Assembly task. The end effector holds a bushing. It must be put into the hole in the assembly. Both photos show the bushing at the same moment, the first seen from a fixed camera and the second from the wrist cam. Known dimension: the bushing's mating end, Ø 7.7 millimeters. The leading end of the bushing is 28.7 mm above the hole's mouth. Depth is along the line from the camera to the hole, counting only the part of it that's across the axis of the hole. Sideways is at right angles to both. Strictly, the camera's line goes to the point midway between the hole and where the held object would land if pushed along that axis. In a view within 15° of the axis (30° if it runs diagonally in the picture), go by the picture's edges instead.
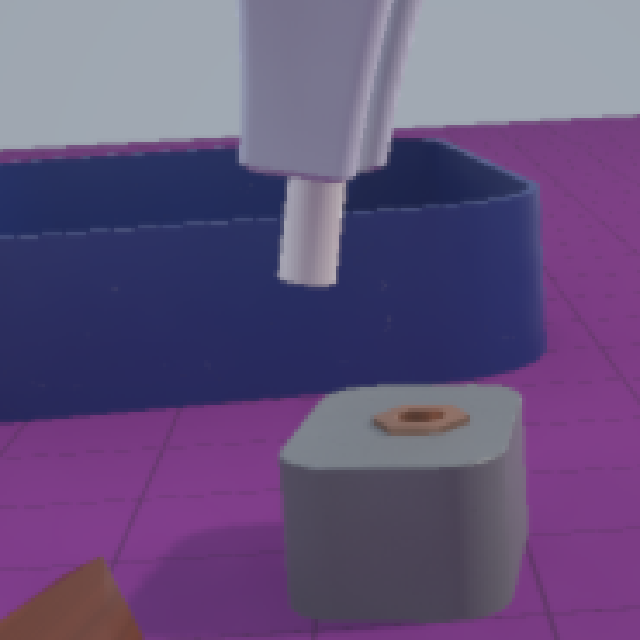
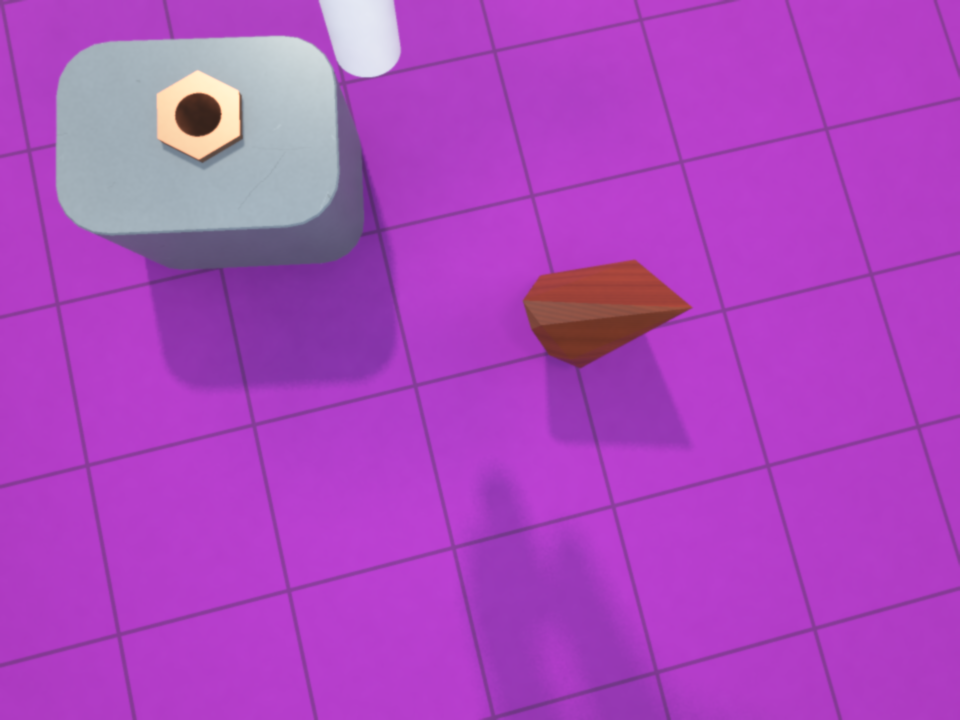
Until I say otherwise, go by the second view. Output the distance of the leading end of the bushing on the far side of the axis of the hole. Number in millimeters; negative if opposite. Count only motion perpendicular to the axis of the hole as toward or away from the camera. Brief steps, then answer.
The second view: tip at [367, 49], hole at [198, 114]
The first view: tip at [306, 278], hole at [421, 415]
Let g be the gap along the axis, d the offset away from the second view's camera, and s the offset to the right in the second view
s ≈ 24.9 mm
In the second view it looks -5.6 mm out along the axis: 0.6 g + 0.78 d - 0.15 s = -5.6
In the first view it looks 19.5 mm out along the axis: 0.97 g + 0.09 d - 0.24 s = 19.5
Solving: g = 28.5 mm, d = -24.3 mm
Final answer: -24.3
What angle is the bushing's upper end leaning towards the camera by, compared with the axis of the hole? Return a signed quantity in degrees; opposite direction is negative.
-8
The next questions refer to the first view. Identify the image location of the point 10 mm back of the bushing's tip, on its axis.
[314, 207]
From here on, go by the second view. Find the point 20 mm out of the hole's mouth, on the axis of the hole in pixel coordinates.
[124, 33]
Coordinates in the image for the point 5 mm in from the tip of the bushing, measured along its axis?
[359, 12]
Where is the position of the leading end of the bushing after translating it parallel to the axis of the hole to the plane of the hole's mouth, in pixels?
[397, 160]
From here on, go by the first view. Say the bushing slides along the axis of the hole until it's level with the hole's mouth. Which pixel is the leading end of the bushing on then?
[319, 480]
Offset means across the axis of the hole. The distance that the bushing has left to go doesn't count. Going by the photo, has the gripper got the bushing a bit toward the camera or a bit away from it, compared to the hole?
A bit toward the camera, 31.1 mm.
